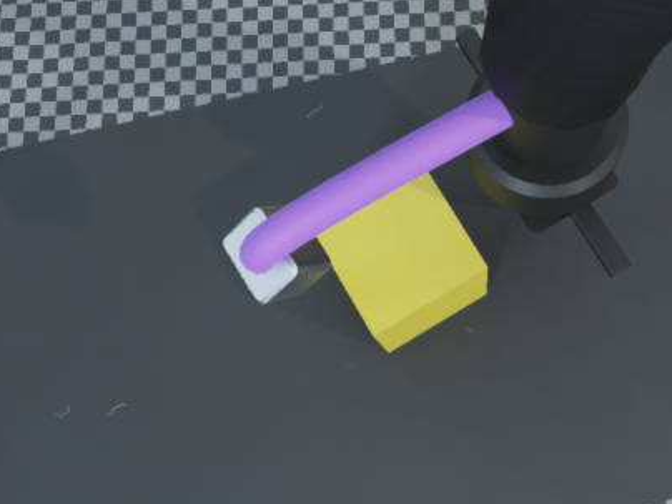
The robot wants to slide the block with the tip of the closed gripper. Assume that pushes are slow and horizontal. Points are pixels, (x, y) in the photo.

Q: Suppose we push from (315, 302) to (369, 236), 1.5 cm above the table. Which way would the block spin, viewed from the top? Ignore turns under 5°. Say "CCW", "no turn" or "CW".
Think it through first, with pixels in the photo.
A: In the photo, it goes mostly up.
The center of mass is at (404, 262). Projected to the push's height, it's at (407, 270).
The push's line passes left of the center of mass.
Pushing up, left of the center of mass, turns it clockwise.
Answer: CW
